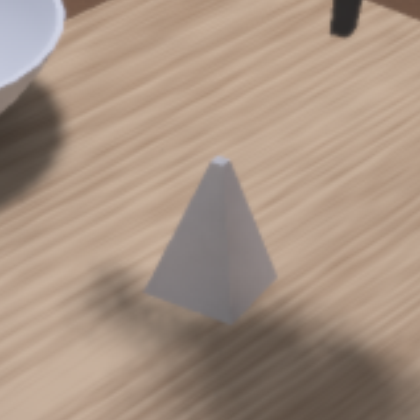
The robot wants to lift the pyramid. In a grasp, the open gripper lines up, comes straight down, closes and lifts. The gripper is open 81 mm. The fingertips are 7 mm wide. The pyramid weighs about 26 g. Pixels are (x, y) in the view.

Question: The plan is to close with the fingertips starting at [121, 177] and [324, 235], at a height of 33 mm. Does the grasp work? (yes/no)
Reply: yes
